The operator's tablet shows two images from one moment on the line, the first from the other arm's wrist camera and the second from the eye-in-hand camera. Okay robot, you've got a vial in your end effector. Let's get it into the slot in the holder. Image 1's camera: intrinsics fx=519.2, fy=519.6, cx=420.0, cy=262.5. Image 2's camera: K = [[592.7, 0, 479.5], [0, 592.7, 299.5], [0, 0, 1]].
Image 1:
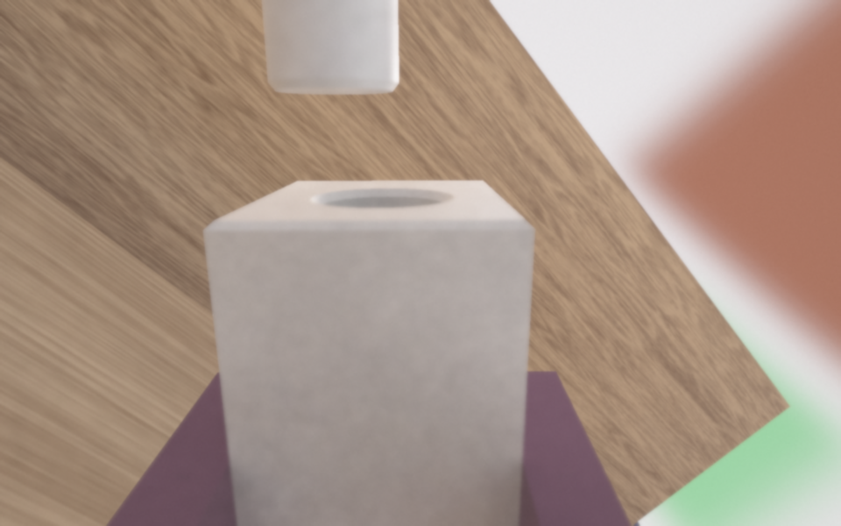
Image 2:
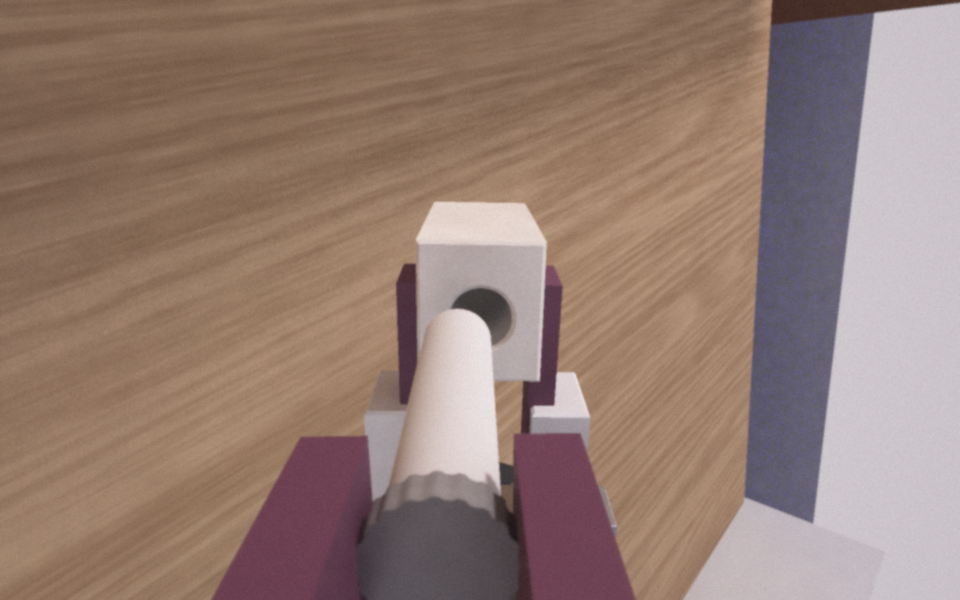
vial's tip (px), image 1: (334, 91)
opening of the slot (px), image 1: (383, 197)
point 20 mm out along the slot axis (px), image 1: (379, 37)
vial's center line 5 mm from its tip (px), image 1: (333, 49)
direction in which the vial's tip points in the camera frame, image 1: [0.00, 0.97, 0.26]
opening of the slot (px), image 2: (480, 319)
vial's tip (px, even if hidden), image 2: (457, 339)
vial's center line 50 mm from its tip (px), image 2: (448, 448)
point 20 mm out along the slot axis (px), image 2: (481, 347)
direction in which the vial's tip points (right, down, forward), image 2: [-0.01, -0.29, 0.96]
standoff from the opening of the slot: 14 mm
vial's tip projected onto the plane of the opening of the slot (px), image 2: (458, 321)
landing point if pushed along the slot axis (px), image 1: (339, 197)
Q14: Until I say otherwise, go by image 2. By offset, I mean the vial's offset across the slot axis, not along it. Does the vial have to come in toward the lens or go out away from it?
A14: in
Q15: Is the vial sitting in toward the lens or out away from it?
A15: out
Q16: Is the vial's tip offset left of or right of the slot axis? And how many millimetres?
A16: left, 6 mm
